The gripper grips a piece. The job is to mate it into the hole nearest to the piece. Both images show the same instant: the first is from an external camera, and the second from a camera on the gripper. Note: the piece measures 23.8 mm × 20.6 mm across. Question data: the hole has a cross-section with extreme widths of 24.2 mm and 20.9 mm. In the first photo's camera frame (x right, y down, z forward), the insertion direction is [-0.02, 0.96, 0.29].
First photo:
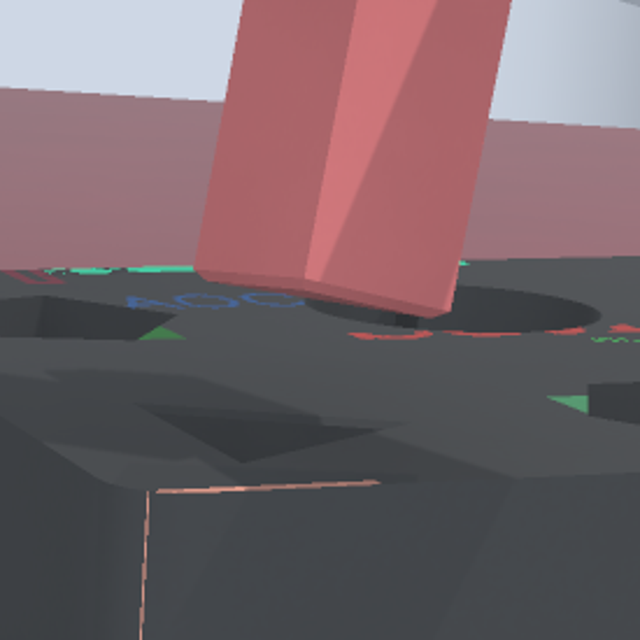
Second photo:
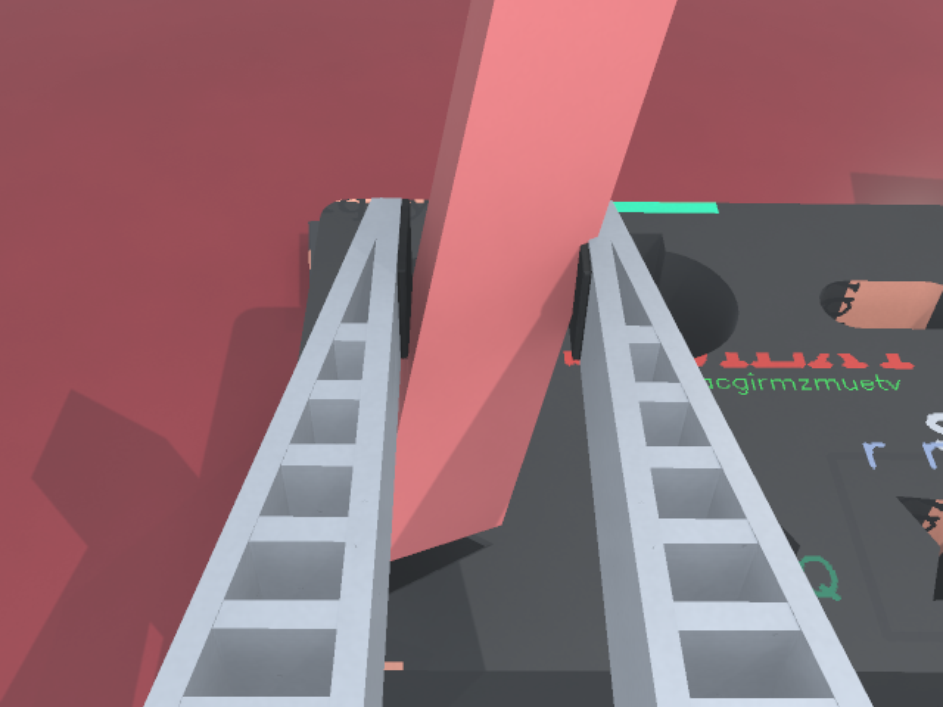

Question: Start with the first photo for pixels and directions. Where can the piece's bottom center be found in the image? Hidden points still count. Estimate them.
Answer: (313,296)
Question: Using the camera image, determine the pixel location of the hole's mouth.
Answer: (262,428)
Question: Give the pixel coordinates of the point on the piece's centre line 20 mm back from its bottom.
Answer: (356,72)
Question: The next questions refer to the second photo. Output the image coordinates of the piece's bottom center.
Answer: (414,517)
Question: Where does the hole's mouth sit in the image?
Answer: (402,543)
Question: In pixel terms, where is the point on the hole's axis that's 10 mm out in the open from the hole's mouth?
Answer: (400,508)
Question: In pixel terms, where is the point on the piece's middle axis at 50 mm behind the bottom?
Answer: (482,253)
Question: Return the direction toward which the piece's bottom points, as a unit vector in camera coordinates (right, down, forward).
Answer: [-0.20, 0.77, 0.61]
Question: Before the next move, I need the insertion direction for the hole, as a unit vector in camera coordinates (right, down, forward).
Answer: [-0.02, 0.70, 0.71]
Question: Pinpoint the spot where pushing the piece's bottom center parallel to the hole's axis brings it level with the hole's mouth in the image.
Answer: (416,563)
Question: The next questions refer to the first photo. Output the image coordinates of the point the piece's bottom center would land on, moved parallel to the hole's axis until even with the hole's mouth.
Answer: (303,436)
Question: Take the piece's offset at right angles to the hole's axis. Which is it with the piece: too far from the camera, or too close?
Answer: Too close to the camera, 2.5 mm.
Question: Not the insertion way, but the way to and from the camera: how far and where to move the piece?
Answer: 2.5 mm farther from the camera
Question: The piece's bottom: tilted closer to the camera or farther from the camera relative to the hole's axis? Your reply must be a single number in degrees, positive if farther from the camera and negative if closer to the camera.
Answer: -11
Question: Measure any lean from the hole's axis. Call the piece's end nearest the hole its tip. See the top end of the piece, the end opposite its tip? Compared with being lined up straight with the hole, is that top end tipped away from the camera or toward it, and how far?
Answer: Away from the camera, 11 degrees.
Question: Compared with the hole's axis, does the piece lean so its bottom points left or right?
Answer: left
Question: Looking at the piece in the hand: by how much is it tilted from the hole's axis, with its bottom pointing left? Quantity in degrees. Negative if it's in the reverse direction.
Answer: 7
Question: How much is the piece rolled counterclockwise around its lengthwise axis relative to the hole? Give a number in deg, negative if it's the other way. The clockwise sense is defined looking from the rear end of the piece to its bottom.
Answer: 0
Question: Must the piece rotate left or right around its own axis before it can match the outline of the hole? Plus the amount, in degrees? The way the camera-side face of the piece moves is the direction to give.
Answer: 0°
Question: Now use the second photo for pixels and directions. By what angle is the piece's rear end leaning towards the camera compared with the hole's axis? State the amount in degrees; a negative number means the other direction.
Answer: -6
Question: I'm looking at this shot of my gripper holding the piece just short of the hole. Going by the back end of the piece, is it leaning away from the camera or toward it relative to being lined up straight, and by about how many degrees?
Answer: Away from the camera, 6°
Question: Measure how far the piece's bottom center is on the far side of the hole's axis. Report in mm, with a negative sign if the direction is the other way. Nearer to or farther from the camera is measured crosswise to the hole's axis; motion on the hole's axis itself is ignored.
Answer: -4.0
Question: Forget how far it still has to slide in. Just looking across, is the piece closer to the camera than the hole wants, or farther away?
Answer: closer
